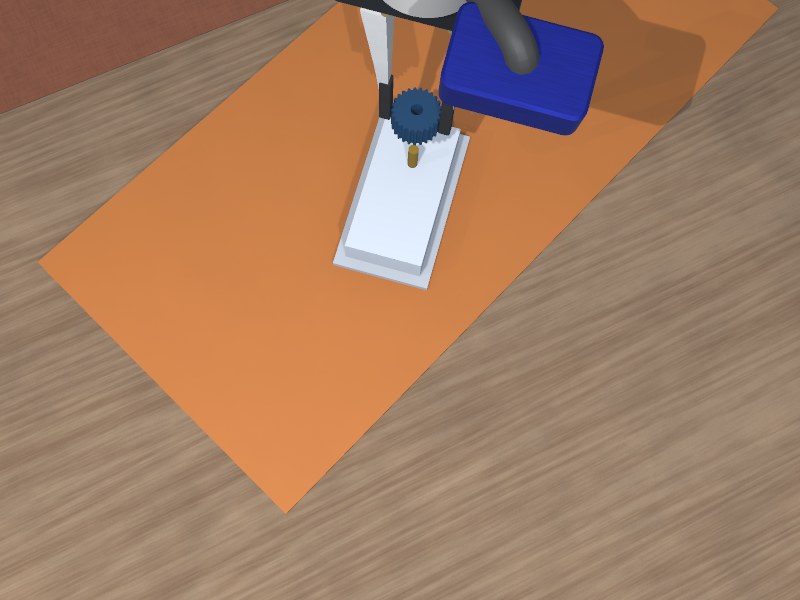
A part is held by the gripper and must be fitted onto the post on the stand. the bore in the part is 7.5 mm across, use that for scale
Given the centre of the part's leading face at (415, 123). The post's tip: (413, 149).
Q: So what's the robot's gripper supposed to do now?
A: It's lined up and straight, so guide it straight on.
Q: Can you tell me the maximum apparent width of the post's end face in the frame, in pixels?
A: 10
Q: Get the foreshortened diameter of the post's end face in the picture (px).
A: 9
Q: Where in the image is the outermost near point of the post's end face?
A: (413, 154)
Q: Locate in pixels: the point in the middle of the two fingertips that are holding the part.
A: (415, 122)
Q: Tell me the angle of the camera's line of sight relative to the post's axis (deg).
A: 26.9
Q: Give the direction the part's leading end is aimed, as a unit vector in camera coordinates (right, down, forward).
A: [-0.02, 0.30, 0.95]
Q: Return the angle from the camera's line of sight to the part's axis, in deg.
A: 28.5
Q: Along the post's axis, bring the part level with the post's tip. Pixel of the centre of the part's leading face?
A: (413, 149)
